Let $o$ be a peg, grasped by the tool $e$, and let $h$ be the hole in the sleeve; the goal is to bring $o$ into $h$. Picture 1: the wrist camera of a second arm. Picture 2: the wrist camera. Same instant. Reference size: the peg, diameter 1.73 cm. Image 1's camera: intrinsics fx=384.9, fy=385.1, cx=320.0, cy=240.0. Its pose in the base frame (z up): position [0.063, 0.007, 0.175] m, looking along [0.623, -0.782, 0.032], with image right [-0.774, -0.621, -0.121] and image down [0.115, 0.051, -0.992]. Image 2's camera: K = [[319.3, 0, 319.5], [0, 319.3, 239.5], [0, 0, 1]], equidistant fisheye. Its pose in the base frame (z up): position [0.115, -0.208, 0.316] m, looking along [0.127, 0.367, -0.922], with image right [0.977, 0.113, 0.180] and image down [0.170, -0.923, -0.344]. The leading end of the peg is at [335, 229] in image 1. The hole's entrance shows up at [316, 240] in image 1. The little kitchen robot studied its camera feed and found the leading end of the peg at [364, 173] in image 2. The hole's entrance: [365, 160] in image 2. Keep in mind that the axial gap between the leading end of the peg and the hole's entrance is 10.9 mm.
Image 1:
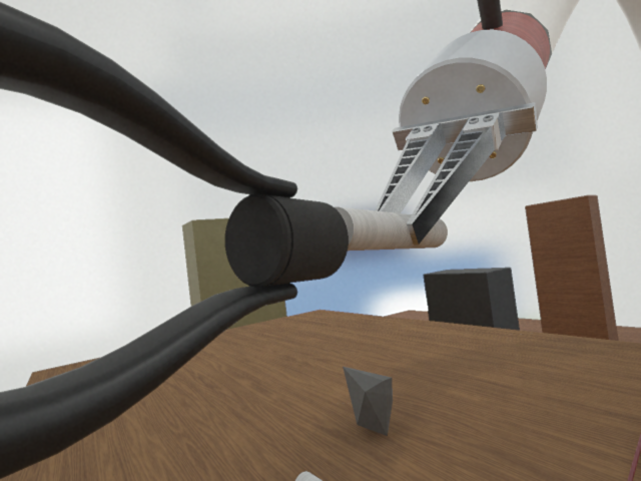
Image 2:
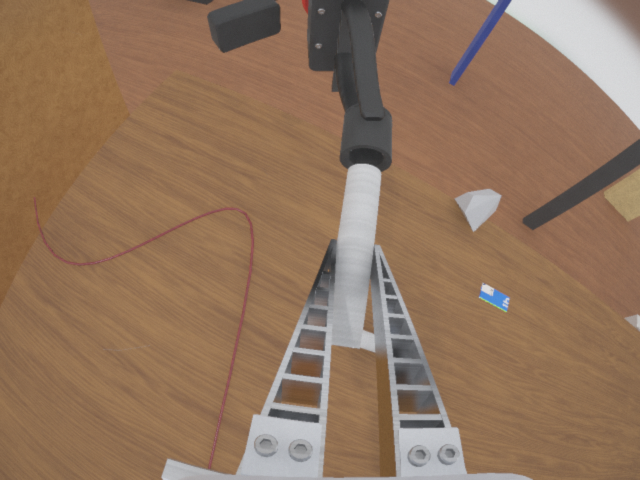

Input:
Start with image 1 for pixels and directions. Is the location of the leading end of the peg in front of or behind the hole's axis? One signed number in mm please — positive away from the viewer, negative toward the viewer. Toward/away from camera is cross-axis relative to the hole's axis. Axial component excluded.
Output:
-1

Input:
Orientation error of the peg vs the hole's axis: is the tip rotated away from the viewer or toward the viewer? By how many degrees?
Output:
2° away

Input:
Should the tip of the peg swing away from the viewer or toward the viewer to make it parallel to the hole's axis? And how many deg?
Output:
2° toward

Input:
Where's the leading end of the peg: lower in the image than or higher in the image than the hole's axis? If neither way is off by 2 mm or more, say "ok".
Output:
higher

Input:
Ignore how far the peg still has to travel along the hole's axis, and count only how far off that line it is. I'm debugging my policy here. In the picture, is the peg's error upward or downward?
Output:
Upward
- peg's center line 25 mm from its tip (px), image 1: [371, 230]
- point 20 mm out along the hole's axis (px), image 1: [347, 240]
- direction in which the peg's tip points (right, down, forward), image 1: [-0.66, 0.00, -0.75]
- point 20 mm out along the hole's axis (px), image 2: [363, 192]
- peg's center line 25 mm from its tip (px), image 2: [359, 217]
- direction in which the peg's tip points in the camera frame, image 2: [0.16, -0.93, 0.32]
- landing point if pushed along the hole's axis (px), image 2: [365, 155]
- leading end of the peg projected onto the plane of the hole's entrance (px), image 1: [318, 228]
